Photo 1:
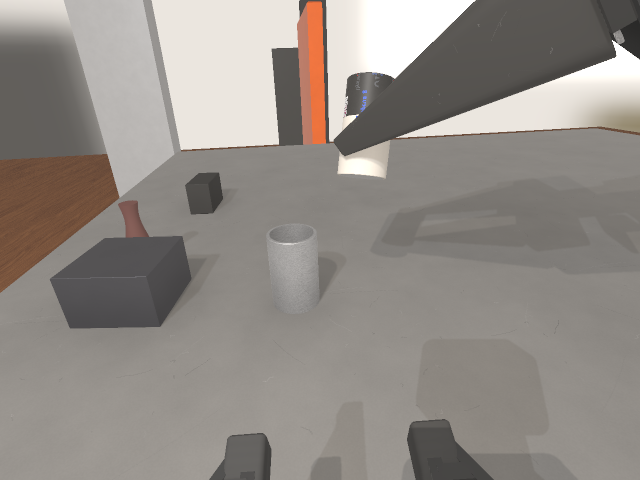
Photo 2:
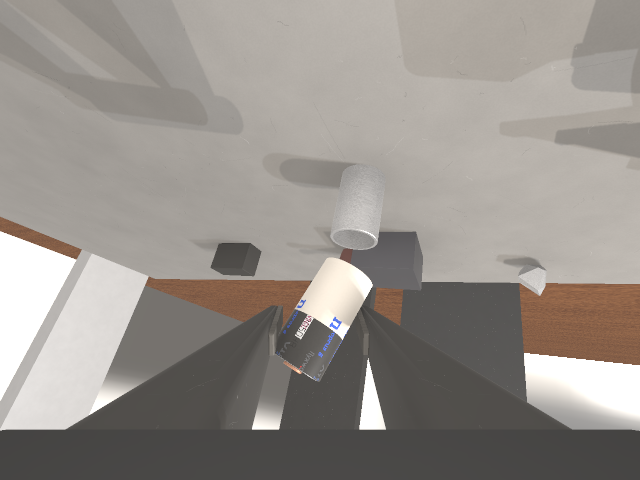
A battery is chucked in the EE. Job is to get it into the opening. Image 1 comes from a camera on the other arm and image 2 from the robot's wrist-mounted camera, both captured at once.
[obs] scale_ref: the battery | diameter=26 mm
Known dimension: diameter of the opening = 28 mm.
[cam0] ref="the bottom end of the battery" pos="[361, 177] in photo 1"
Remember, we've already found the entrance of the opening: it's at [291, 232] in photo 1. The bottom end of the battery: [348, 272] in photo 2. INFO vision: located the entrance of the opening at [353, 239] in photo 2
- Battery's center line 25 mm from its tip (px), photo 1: [366, 129]
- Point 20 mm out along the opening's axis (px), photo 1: [289, 202]
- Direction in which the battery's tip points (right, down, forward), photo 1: [-0.10, 0.99, 0.11]
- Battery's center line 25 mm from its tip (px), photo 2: [322, 316]
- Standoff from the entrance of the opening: 39 mm
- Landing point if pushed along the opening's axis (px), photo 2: [359, 205]
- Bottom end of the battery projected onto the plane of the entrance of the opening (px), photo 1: [360, 242]

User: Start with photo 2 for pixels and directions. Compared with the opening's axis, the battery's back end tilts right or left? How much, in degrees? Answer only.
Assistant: 20° left

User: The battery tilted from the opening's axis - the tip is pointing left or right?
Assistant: Right

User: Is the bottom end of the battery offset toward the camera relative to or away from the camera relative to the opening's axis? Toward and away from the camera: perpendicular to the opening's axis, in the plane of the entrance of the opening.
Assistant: Toward

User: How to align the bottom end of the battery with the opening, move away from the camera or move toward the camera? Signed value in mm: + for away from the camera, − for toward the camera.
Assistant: 45

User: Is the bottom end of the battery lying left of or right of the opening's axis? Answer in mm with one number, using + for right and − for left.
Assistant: 0
